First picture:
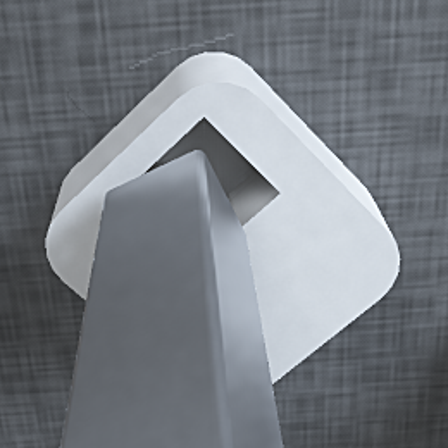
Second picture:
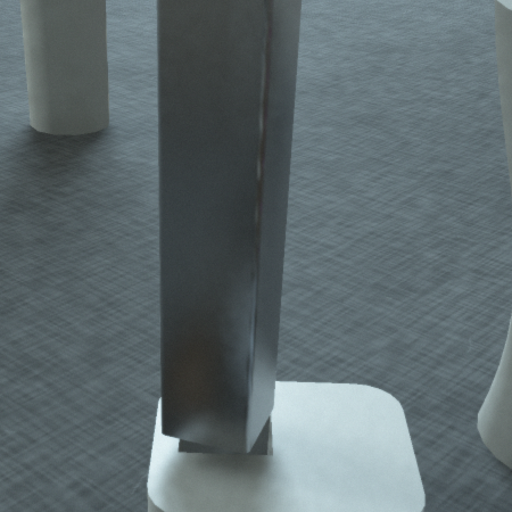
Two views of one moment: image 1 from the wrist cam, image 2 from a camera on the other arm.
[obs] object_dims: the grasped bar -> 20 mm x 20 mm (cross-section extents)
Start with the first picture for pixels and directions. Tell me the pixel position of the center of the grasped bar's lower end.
(176, 216)
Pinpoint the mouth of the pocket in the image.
(202, 192)
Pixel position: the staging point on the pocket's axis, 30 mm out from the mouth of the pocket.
(208, 264)
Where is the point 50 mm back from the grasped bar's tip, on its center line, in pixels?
(177, 369)
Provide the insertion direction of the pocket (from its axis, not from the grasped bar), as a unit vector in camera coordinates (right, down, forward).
[-0.02, -0.44, 0.90]
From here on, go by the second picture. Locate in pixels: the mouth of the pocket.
(226, 426)
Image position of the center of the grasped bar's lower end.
(218, 419)
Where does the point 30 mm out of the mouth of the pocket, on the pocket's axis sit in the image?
(230, 309)
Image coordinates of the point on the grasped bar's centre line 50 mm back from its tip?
(225, 203)
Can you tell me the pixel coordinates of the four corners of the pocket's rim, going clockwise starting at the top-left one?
(183, 399), (270, 402), (273, 455), (177, 452)
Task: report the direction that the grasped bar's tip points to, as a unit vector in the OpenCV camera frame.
[-0.01, 0.84, 0.54]
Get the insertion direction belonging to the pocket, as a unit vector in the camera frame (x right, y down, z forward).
[-0.01, 0.84, 0.54]
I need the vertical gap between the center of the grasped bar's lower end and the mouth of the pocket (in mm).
5.6 mm
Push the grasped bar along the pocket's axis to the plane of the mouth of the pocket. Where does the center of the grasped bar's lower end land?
(218, 439)
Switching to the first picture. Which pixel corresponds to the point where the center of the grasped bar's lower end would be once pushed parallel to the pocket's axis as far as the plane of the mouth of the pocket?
(175, 204)
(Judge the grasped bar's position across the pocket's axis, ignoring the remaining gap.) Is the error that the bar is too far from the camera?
Yes
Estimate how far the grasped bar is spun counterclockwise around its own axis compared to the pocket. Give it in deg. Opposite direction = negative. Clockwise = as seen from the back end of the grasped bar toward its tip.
-18
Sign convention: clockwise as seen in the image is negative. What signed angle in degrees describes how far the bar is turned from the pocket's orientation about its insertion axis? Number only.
-18
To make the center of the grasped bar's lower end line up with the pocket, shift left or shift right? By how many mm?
Right, 5.1 mm
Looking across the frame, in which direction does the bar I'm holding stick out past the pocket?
To the left.
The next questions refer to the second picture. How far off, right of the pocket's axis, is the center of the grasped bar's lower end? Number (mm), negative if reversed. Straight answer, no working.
-1.7
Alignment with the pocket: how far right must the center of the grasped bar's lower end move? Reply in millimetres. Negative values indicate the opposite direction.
1.7
